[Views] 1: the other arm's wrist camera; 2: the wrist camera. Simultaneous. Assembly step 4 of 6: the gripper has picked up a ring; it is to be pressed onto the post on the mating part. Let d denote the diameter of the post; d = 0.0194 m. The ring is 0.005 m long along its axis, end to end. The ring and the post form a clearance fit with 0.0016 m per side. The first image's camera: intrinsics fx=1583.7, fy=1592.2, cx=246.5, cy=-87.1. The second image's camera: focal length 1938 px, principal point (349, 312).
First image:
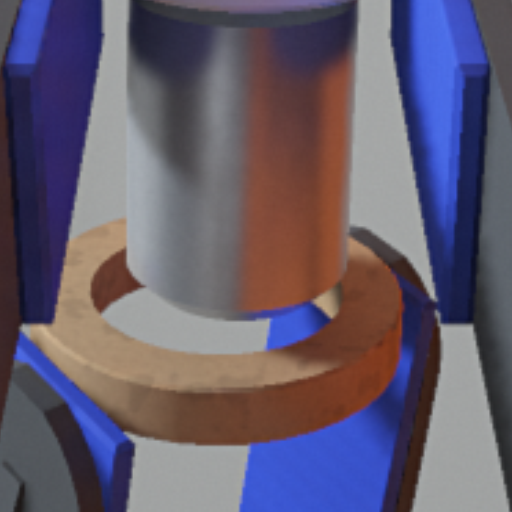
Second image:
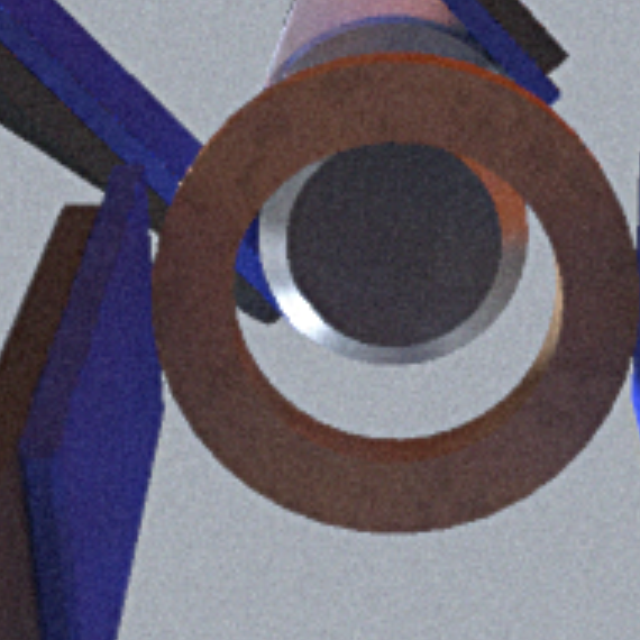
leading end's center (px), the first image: (216, 287)
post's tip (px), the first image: (236, 276)
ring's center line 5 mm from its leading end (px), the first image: (215, 337)
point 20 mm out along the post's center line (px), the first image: (231, 476)
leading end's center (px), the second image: (394, 286)
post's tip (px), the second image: (393, 244)
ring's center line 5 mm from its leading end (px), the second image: (395, 306)
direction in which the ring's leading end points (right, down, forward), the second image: [0.02, -0.28, 0.96]
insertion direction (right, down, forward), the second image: [0.02, -0.28, 0.96]
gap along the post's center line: 2 mm
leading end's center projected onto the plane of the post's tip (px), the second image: (394, 279)
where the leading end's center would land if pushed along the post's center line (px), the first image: (217, 265)

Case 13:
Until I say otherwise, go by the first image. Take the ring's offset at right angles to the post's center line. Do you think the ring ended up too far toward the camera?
No

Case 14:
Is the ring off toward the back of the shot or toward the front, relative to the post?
Toward the back
